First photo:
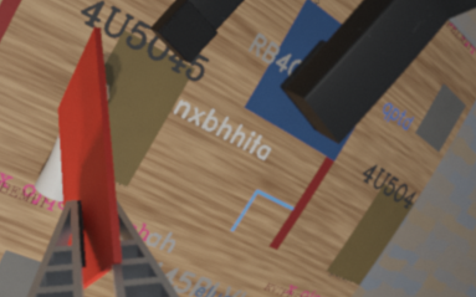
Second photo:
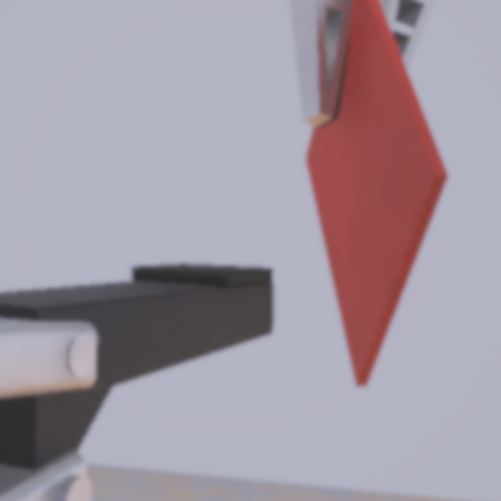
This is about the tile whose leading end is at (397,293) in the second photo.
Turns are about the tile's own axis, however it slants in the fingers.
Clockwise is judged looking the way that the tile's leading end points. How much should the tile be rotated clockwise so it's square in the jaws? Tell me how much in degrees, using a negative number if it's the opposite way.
-16

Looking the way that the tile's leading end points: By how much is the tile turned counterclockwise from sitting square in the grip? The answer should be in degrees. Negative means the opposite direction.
-16

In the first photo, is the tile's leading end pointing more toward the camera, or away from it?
Away
